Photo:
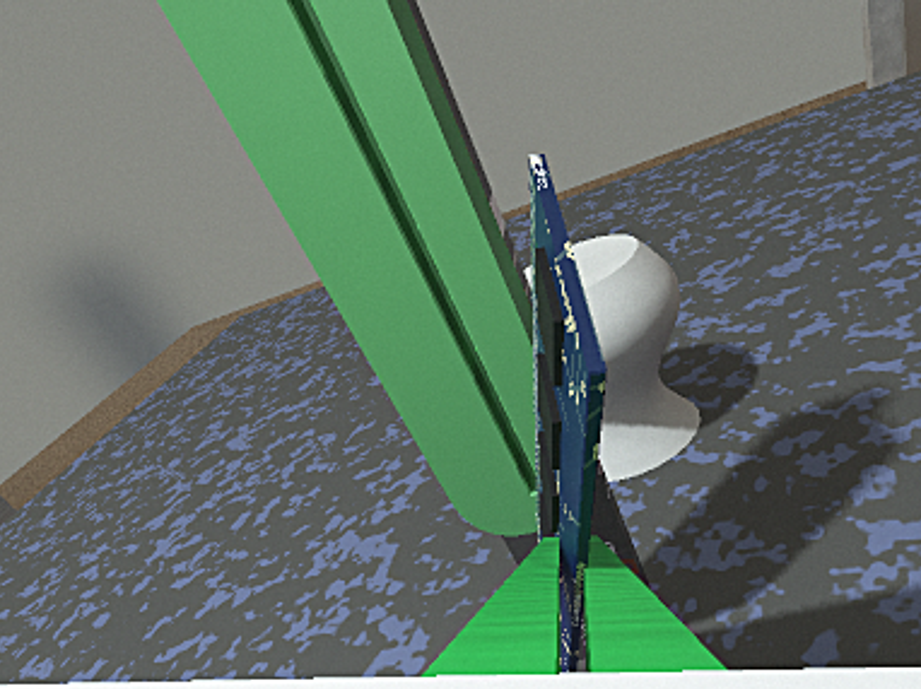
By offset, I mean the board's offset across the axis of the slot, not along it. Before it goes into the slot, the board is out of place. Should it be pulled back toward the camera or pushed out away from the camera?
Pulled back

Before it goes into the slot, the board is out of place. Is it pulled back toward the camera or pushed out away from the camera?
Pushed out

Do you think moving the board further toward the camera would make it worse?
No

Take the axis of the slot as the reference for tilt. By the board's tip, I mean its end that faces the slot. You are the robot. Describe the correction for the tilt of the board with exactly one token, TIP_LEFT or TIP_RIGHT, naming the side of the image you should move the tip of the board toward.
TIP_RIGHT

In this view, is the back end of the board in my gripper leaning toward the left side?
No

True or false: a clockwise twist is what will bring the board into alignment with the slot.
False

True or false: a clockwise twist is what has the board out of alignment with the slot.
True

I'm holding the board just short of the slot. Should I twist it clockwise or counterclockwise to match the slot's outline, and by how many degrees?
Counterclockwise, 20 degrees.

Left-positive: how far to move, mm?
19 mm

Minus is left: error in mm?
19 mm

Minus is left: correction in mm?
-19 mm

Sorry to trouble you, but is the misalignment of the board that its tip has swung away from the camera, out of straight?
No

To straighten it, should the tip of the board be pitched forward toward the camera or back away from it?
The tip should be pitched back away from the camera.
